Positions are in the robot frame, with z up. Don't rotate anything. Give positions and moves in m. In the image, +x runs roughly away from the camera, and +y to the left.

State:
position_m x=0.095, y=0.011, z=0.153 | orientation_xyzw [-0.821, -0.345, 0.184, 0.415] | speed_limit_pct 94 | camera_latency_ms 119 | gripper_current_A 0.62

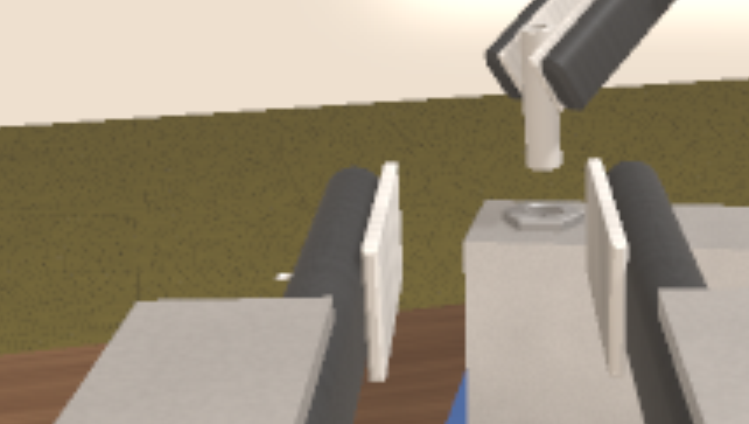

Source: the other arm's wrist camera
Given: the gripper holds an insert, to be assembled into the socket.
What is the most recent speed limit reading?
94%

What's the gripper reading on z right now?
0.153
